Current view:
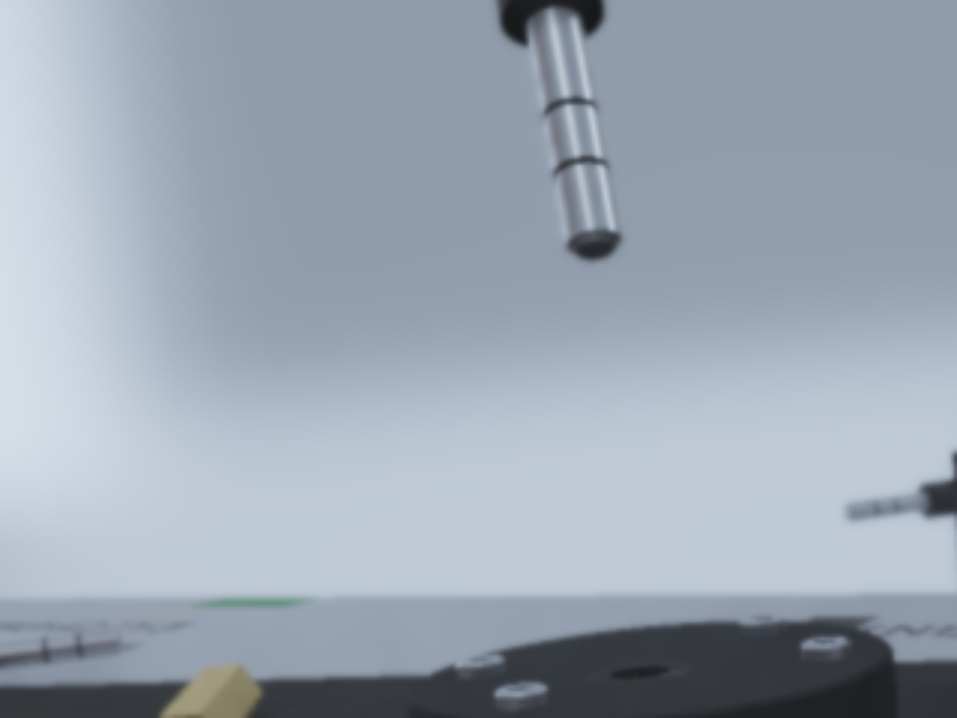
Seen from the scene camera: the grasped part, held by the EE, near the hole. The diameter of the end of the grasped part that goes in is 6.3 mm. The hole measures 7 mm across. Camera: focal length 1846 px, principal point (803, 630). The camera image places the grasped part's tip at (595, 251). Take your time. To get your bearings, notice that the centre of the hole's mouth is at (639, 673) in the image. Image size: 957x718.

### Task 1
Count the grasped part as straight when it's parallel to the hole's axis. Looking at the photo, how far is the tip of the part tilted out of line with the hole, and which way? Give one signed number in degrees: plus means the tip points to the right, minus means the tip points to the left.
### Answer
4°
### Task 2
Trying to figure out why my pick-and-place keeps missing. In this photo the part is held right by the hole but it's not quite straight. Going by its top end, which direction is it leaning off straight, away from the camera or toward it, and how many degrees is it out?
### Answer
Away from the camera, 26°
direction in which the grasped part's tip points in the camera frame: [0.19, 0.94, -0.27]
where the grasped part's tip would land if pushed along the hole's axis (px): (638, 673)
